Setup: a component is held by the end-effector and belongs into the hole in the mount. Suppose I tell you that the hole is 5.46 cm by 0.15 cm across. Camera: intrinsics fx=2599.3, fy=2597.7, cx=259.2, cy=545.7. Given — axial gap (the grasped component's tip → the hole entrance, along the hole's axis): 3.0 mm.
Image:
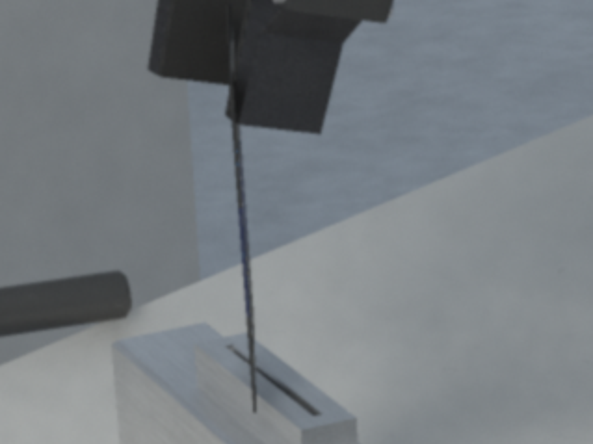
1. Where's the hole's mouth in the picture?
x=272, y=379
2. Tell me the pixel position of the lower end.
x=253, y=362
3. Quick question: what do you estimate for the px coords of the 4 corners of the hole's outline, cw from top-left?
x=229, y=347, x=234, y=346, x=318, y=412, x=313, y=414
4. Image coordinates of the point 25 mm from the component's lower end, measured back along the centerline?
x=247, y=274
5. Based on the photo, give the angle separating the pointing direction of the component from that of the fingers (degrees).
19
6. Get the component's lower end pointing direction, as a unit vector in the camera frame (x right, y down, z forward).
[0.06, 0.85, 0.52]
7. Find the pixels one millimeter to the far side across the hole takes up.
1.5
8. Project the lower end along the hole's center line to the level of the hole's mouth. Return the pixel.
x=254, y=373
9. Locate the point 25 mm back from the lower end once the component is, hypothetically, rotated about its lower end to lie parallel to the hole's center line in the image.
x=248, y=270
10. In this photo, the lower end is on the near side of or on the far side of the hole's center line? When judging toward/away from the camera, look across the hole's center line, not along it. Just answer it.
far side
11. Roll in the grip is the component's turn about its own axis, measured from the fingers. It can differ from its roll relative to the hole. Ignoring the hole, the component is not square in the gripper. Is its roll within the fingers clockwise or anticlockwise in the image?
Clockwise
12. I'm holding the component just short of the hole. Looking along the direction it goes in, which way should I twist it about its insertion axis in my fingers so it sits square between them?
Counterclockwise
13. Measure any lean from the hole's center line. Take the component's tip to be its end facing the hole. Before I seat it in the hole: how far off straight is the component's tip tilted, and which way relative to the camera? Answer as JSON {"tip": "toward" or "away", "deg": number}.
{"tip": "away", "deg": 6}
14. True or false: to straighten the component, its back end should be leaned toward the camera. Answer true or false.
false
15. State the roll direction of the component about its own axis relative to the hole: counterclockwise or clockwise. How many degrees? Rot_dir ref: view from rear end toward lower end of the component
23° clockwise
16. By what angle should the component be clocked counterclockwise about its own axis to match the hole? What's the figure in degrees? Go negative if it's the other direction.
+23
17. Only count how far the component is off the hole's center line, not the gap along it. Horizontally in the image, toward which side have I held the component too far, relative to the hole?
The left.
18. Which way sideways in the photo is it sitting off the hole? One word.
left
